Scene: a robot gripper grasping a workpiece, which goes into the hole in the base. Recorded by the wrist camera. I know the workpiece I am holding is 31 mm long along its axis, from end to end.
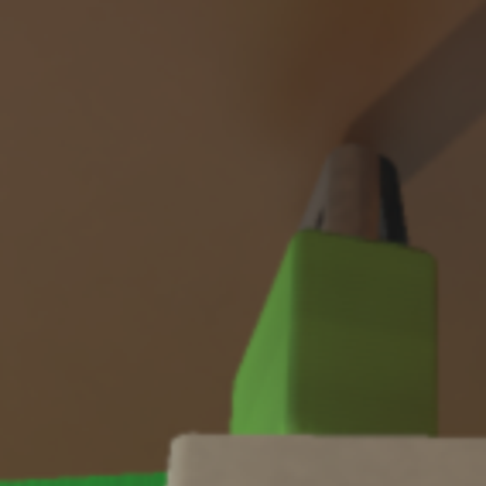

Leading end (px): (337, 197)
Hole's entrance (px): (372, 212)
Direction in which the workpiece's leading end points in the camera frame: [-0.02, -0.66, 0.76]
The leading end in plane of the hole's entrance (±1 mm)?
Yes
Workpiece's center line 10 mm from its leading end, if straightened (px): (328, 368)
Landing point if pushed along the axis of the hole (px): (337, 189)
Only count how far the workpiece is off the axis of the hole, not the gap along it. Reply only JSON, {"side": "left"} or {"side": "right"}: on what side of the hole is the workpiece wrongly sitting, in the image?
{"side": "left"}
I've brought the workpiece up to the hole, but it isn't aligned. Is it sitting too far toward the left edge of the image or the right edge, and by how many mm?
The left edge, 2 mm
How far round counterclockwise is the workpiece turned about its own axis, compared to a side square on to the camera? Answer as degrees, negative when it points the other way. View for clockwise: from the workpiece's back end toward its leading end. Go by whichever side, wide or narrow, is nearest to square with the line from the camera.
-14
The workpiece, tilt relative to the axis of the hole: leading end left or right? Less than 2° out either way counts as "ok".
ok
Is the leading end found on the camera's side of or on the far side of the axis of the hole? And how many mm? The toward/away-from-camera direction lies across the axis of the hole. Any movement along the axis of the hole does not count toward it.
Camera's side, 2 mm
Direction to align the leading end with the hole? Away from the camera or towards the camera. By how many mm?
Away, 2 mm
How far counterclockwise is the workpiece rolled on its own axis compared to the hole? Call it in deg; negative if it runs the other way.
-22
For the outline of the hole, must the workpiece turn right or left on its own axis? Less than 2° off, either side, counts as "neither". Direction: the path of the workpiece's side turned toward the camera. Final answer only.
Left
